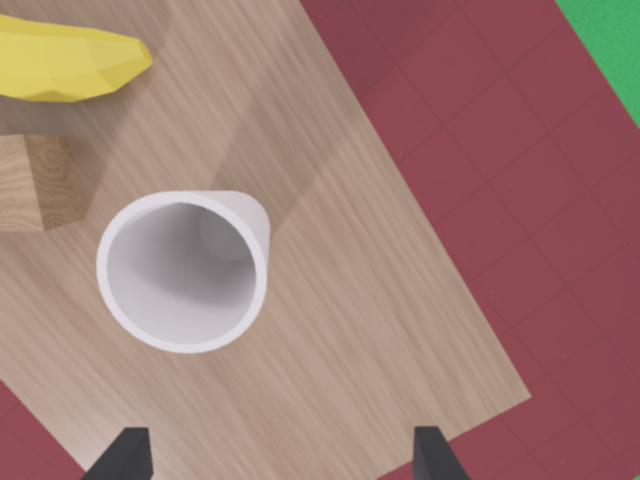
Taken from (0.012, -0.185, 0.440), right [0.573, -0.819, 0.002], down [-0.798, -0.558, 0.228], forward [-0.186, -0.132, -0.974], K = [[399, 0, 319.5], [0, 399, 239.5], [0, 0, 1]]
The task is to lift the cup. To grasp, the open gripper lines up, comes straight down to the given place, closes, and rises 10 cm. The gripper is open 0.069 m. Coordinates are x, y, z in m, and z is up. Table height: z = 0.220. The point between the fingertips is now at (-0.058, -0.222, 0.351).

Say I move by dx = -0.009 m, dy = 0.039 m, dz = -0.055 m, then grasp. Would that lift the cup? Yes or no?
Yes

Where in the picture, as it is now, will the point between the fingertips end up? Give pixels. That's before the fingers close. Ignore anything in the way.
(198, 312)
